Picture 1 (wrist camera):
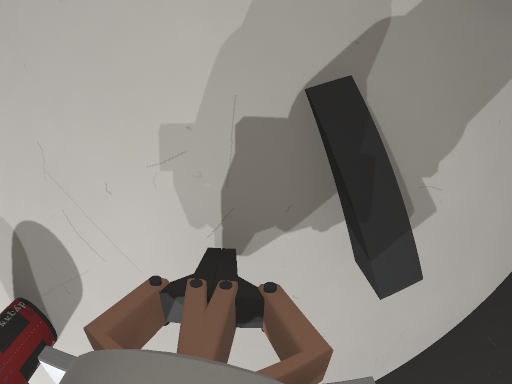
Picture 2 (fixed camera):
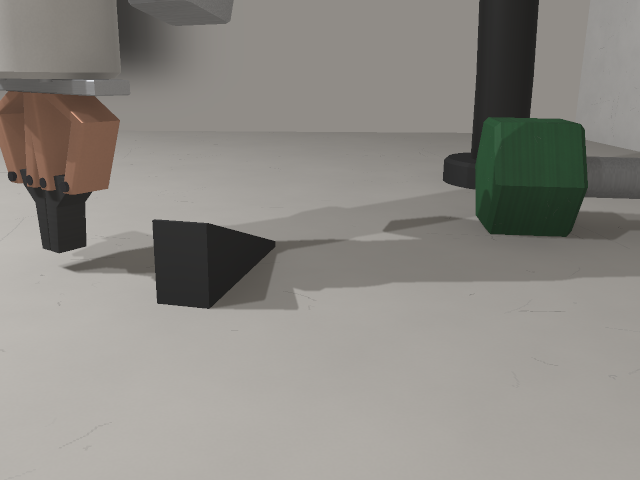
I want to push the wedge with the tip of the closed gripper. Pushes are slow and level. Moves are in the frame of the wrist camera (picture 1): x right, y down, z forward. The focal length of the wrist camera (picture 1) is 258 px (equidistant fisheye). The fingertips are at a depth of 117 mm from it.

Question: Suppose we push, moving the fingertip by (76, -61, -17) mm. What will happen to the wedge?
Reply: It slides, and turns clockwise by about 45° (seen from above).

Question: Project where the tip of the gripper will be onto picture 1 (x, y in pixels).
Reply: (394, 126)

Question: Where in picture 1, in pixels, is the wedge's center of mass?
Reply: (372, 207)
